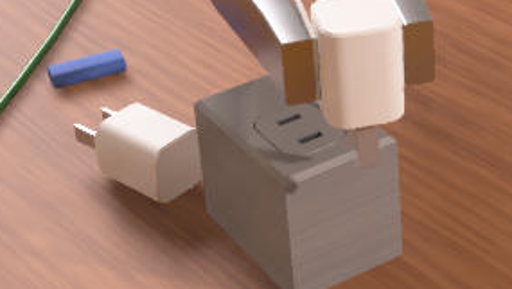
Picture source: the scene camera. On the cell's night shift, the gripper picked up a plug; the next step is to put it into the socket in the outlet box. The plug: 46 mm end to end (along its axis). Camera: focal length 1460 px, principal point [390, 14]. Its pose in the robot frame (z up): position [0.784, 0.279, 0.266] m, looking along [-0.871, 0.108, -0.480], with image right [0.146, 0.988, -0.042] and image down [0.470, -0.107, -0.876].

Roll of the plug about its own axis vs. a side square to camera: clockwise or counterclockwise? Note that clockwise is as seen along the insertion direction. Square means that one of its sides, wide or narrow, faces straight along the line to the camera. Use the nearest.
Counterclockwise

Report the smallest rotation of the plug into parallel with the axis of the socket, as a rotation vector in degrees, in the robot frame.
[0, 0, 0]

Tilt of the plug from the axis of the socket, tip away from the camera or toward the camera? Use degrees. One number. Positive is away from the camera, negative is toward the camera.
0

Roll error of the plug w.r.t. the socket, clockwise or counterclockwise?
Clockwise

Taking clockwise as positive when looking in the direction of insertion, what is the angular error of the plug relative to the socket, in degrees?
20°

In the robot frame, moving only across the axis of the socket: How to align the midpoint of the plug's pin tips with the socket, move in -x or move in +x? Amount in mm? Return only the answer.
33 mm -x

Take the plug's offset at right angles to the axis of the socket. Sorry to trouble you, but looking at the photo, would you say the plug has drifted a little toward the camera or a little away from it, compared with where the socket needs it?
toward

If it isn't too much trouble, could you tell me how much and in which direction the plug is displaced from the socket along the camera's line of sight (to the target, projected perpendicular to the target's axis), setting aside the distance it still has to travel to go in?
31 mm toward the camera

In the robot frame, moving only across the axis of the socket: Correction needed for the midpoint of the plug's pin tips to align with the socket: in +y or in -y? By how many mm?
16 mm -y

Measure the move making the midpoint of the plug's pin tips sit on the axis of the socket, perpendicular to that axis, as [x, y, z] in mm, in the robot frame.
[-32.5, -16.1, 0.0]
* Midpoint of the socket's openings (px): [299, 128]
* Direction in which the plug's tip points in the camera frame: [0.04, 0.88, 0.47]
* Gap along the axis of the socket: 10 mm
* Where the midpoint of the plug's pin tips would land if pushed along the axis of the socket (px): [365, 182]
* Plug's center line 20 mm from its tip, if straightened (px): [359, 95]
